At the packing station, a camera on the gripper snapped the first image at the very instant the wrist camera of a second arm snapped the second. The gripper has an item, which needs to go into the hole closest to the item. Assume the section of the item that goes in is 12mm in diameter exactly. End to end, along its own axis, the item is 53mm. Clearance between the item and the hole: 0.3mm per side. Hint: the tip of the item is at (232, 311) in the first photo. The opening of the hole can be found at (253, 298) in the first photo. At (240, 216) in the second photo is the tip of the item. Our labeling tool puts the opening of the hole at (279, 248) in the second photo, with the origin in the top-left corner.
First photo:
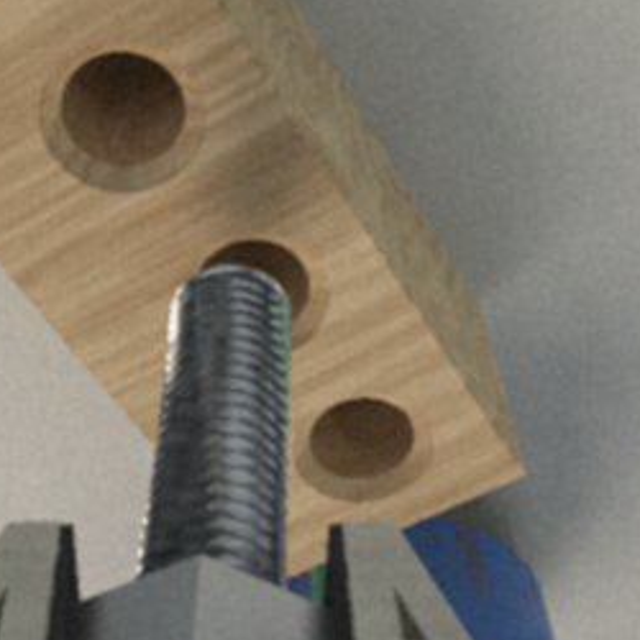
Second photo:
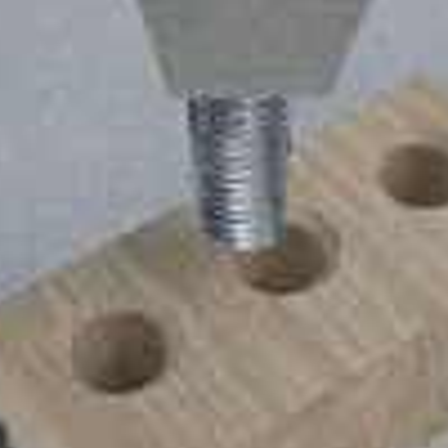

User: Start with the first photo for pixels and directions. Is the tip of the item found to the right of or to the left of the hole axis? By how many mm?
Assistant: 2.1 mm left
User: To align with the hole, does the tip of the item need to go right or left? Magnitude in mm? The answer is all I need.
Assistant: 2.1 mm right
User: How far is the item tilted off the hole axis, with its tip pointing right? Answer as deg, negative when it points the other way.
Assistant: 3
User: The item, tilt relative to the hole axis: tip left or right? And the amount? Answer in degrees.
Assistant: 3° right
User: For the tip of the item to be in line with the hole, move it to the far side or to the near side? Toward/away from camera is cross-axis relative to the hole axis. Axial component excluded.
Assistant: far side
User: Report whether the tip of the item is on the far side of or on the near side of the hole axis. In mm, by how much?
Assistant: 5.1 mm to the near side
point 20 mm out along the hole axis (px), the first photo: (258, 415)
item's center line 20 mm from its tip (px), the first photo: (222, 444)
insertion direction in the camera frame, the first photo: [0.00, -0.59, 0.81]
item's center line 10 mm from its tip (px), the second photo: (240, 165)
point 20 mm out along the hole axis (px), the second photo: (278, 143)
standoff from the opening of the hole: 9.7 mm
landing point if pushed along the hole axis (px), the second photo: (242, 265)
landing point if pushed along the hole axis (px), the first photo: (231, 259)
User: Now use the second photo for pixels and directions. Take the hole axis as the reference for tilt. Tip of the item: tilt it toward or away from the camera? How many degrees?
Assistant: Toward, 3°
